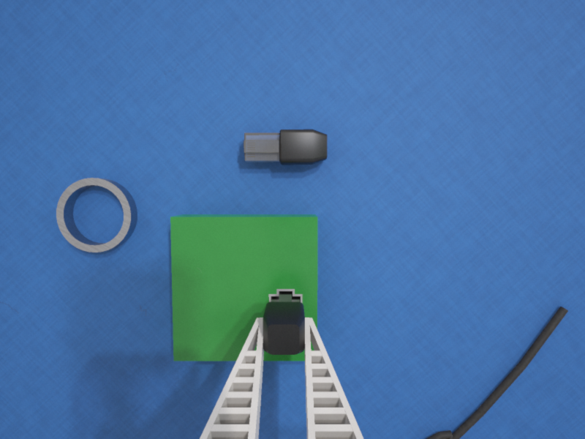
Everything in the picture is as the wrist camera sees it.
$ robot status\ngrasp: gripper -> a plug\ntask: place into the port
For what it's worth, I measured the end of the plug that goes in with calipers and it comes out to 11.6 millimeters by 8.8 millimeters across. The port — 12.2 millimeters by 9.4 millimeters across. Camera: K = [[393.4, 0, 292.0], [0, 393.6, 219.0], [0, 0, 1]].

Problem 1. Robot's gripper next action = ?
It's lined up and straight, so slide it straight in.
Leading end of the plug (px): x=285, y=307
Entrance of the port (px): x=285, y=304
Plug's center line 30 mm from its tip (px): x=283, y=334
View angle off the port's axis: 16°
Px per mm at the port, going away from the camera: 2.4
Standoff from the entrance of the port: 4.0 mm
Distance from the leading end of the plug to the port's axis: 0.0 mm
